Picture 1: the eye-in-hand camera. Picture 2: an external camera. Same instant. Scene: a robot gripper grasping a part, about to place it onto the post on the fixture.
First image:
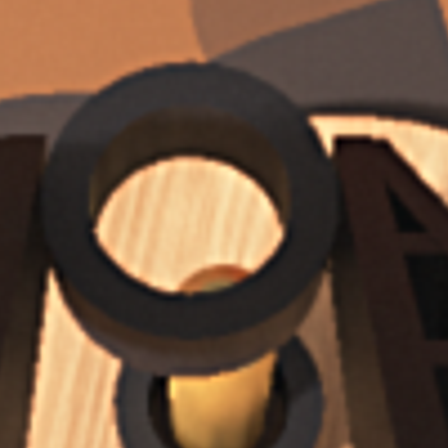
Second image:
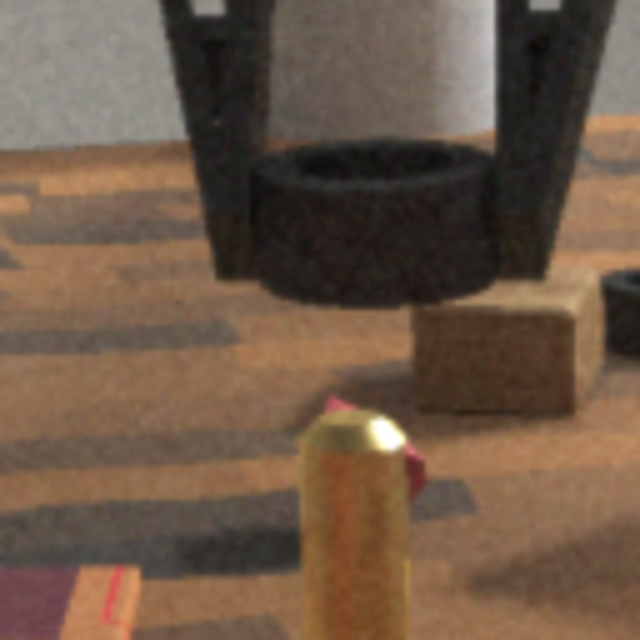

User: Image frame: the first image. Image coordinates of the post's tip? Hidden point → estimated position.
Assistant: x=224, y=312
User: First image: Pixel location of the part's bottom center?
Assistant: x=189, y=245
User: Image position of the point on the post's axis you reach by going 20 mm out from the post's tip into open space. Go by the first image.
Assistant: x=229, y=244
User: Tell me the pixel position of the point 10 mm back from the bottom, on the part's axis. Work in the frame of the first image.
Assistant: x=190, y=202
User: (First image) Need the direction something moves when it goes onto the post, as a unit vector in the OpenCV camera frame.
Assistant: [0.00, 0.33, 0.94]
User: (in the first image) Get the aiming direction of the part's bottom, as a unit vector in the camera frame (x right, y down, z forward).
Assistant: [-0.01, 0.37, 0.93]
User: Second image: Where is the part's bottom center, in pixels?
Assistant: x=379, y=279
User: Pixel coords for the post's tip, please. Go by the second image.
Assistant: x=351, y=417
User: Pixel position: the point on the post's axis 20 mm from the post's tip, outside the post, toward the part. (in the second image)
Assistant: x=344, y=208
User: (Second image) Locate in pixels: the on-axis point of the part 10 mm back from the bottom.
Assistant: x=375, y=175
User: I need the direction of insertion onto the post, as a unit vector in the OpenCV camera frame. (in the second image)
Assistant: [0.04, 1.00, 0.07]
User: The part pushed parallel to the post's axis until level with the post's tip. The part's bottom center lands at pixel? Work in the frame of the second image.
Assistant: x=383, y=422
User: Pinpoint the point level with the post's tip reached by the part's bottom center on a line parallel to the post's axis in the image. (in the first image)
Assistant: x=189, y=291
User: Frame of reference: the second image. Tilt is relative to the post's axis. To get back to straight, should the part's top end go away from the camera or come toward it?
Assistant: Away
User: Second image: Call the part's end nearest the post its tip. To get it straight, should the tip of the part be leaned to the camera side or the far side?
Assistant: Lean it 2° to the camera side.
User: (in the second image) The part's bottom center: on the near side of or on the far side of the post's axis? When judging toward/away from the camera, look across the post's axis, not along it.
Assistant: Near side
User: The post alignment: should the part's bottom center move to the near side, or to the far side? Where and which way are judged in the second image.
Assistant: Far side
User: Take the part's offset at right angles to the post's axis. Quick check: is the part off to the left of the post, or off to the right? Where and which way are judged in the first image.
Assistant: It's off to the left.
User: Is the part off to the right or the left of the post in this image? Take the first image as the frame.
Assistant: The left
